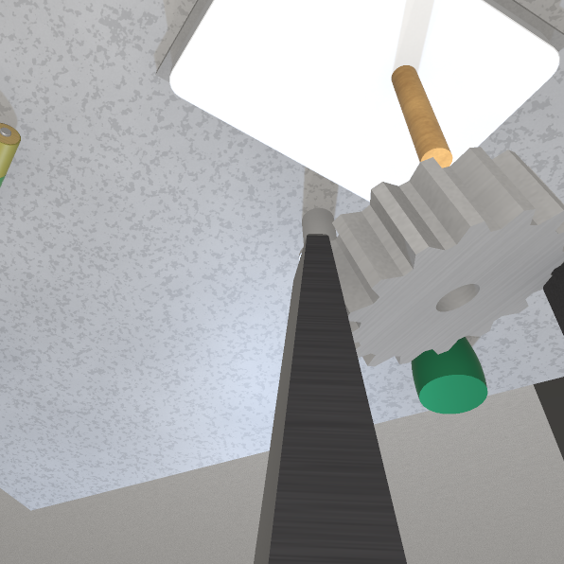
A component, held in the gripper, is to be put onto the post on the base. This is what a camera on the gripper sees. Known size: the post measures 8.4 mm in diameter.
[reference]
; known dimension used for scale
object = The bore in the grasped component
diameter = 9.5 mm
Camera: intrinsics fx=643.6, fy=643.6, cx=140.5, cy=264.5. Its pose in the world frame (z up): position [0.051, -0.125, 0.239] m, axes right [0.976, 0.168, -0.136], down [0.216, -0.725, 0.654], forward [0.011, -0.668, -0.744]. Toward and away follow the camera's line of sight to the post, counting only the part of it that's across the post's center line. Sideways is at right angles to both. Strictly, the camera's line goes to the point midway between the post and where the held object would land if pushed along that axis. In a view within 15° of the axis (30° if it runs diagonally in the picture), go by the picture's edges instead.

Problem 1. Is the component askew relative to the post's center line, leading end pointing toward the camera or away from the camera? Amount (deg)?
Toward, 21°
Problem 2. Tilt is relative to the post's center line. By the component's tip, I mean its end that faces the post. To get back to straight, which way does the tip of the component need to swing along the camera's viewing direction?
Away from the camera
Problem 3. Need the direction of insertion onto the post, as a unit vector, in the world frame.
[0.00, 0.00, -1.00]
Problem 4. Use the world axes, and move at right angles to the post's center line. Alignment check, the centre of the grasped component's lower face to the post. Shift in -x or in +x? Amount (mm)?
+x, 17 mm
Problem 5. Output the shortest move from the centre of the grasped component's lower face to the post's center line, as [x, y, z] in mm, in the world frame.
[17.0, -4.7, 0.0]
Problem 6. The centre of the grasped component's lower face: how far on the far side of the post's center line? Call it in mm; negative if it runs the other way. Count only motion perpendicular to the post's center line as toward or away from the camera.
-14
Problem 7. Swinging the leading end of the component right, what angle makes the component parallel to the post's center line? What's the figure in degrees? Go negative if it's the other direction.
14
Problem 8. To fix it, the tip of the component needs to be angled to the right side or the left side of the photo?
It needs to be angled to the right side.
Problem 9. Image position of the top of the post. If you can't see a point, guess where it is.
[436, 160]
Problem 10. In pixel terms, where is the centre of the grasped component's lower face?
[415, 237]
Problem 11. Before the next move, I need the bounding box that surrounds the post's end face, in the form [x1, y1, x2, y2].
[420, 148, 452, 173]
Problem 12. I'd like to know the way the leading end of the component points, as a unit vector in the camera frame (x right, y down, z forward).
[-0.26, -0.76, 0.60]
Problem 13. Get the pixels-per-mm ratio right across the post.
3.9
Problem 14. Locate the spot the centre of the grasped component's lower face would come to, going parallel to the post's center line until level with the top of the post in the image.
[385, 133]
